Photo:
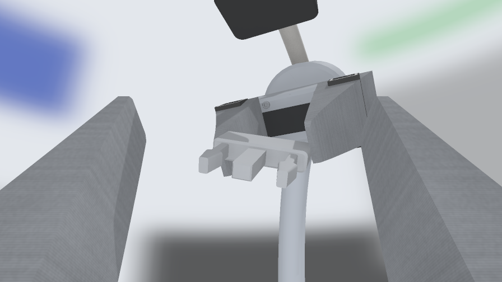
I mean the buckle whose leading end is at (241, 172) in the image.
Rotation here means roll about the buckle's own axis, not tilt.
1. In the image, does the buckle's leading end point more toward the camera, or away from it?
toward
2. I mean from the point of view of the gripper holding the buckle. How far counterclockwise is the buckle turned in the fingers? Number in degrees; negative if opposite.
19
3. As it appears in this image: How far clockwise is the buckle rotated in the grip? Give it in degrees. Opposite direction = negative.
19
